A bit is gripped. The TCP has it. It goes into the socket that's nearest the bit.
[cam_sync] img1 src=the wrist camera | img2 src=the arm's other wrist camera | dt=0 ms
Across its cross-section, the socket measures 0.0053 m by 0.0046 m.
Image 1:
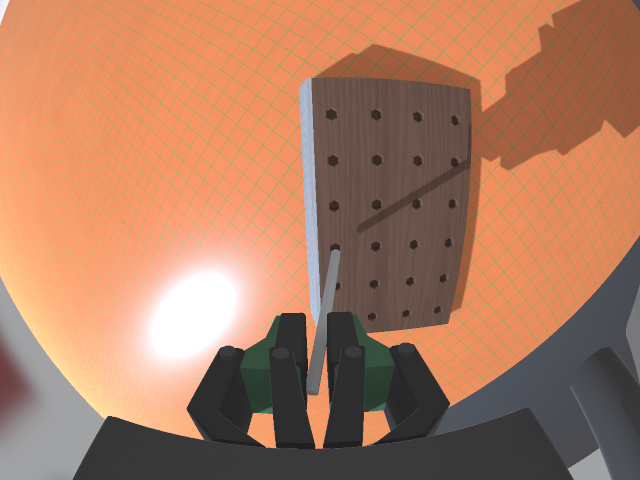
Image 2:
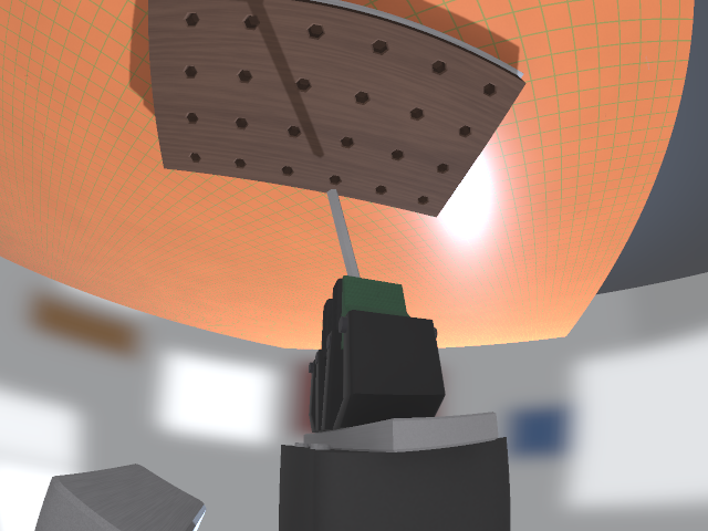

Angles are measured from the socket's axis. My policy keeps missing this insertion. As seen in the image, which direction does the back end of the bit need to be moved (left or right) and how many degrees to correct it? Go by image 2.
Left, 16 degrees

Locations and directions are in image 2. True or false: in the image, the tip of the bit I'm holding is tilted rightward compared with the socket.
False

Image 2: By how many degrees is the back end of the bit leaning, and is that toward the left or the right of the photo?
16°, toward the right.

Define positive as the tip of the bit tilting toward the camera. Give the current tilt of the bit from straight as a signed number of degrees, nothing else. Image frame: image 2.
14

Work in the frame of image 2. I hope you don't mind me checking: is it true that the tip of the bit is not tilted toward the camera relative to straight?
No

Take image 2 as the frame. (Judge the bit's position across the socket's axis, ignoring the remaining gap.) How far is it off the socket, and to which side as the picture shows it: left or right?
0.9 mm to the left

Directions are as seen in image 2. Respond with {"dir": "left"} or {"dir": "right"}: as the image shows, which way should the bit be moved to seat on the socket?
{"dir": "right"}

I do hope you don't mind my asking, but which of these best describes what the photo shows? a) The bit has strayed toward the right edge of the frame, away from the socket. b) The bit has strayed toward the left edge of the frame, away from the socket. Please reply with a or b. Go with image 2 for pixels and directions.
b
